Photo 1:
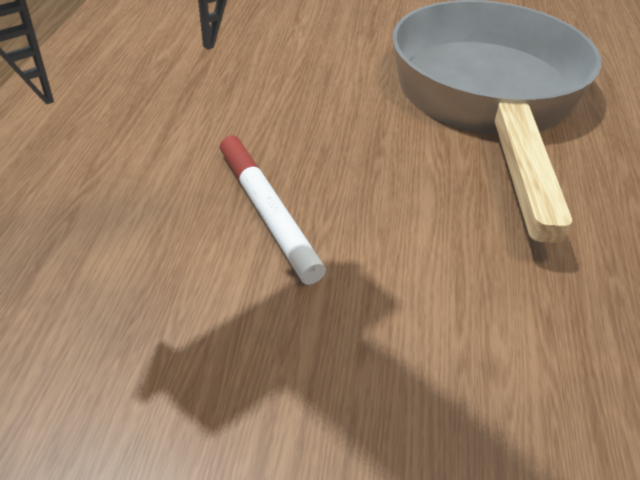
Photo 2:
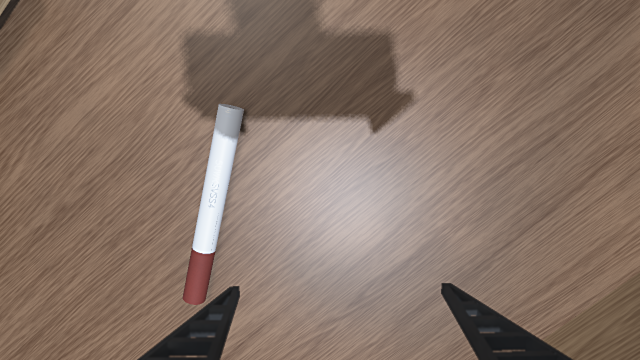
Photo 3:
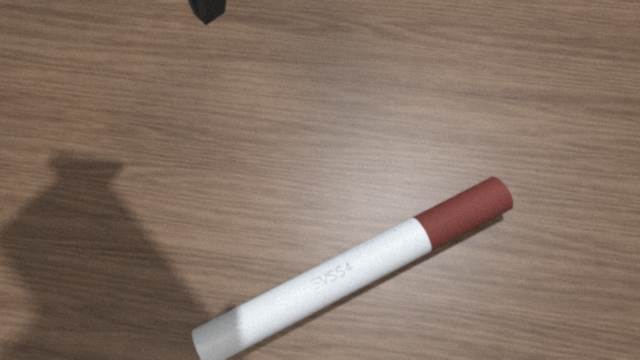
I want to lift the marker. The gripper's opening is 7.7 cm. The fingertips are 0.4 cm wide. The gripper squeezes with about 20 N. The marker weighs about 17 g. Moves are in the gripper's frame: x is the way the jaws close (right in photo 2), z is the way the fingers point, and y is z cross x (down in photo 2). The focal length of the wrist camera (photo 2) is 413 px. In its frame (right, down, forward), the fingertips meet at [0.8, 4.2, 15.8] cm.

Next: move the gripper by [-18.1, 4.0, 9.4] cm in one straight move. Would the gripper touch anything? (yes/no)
no

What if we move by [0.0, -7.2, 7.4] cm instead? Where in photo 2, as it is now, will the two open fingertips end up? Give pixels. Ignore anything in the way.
[256, 89] and [407, 88]

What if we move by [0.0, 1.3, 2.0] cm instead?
[249, 295] and [425, 292]
